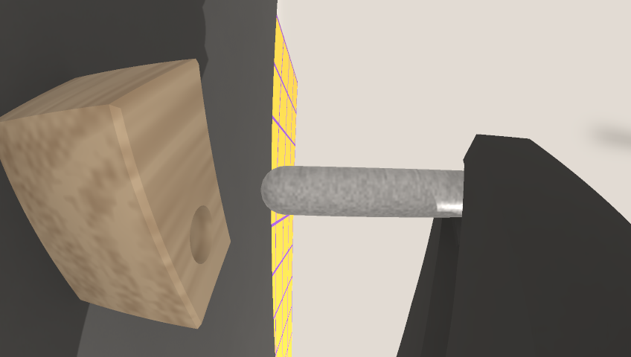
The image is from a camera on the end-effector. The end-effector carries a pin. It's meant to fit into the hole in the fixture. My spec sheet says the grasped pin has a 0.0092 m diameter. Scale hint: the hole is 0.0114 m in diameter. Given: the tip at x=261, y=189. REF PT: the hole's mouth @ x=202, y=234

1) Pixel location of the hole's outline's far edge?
x=213, y=233

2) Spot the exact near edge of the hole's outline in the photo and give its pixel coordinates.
x=189, y=236

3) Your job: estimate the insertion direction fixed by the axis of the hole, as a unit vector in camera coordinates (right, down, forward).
[-1.00, -0.02, 0.05]

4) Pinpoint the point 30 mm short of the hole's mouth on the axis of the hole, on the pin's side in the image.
x=360, y=242

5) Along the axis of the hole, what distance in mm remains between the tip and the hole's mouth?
11 mm

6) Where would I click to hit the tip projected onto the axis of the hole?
x=259, y=238

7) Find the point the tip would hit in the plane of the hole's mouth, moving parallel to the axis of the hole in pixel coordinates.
x=206, y=187

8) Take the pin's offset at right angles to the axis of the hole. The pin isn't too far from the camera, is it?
Yes, it is.

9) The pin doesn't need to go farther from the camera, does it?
No, it doesn't.

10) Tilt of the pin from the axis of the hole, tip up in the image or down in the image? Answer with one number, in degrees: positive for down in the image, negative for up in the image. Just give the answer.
0.0
